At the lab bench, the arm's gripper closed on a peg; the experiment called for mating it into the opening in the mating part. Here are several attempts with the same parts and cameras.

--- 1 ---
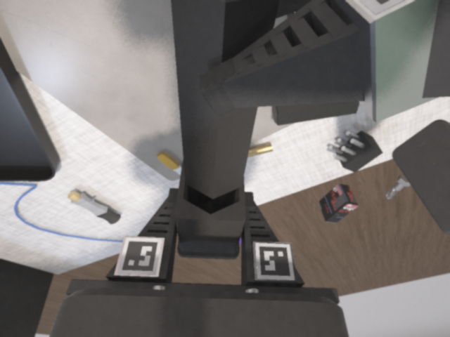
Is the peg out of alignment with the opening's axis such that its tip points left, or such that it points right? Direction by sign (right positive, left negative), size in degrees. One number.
0
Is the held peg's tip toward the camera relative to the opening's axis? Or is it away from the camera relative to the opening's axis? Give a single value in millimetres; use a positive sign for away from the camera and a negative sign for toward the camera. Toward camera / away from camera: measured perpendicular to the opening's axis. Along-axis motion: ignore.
-0.2
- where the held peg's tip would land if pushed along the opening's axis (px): (213, 187)

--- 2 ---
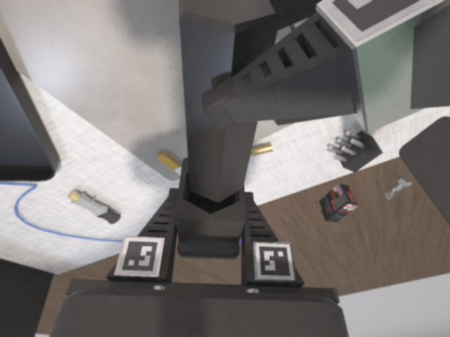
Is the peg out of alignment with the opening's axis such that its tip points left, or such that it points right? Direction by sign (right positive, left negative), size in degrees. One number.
0
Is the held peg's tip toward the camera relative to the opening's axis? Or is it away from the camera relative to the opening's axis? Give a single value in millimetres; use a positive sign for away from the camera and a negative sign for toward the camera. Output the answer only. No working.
1.9
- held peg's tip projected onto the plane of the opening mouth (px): (215, 183)

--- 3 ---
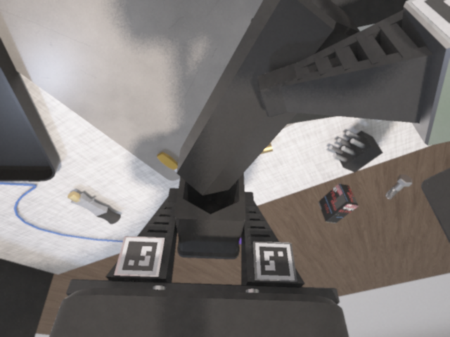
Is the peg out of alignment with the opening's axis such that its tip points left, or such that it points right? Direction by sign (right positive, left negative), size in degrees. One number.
-23
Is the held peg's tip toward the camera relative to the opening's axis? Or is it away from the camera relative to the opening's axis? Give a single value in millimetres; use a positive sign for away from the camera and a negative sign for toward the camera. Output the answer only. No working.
0.5
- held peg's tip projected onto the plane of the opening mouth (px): (203, 185)

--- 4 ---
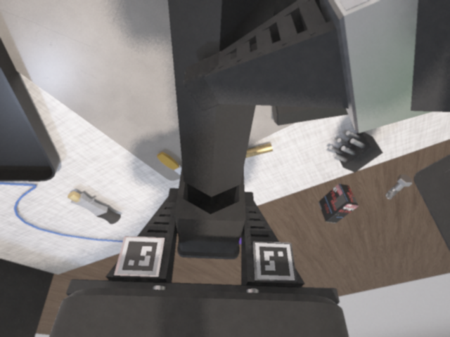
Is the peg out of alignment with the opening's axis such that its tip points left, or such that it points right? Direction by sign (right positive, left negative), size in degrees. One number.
0
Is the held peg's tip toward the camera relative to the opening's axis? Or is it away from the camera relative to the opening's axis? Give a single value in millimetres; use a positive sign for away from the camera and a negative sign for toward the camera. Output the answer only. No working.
0.0
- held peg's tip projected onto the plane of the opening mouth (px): (211, 186)

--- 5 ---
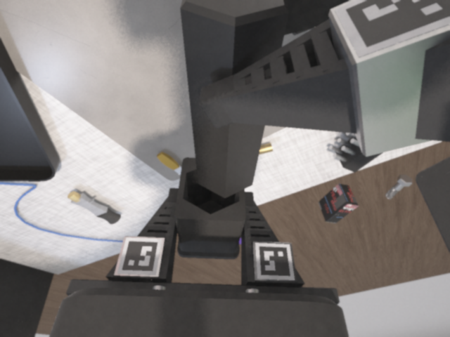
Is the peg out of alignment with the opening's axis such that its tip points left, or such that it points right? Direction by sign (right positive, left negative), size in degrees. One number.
2
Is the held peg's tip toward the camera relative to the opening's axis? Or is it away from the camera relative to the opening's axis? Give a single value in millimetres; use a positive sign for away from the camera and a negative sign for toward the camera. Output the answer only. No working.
2.9
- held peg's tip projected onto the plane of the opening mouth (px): (224, 182)

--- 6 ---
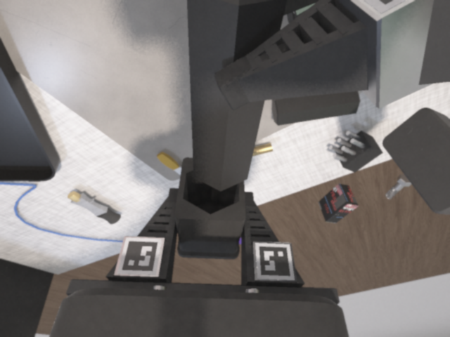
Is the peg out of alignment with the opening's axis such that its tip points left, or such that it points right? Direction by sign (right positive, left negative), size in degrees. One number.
0
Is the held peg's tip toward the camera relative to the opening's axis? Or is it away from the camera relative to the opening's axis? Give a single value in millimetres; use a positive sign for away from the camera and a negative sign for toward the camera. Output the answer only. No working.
5.4
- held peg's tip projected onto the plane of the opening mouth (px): (219, 177)

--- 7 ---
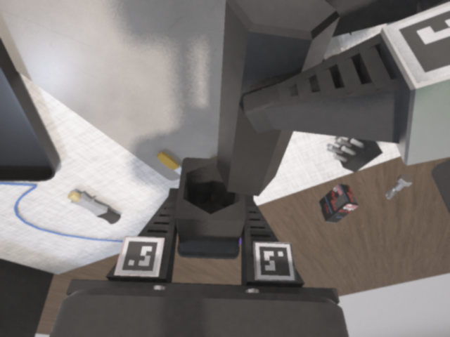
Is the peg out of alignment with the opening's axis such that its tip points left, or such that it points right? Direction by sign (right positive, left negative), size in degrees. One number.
0
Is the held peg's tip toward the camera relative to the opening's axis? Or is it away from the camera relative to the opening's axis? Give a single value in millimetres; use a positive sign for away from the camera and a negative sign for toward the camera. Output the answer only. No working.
5.9
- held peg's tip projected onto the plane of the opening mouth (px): (244, 180)
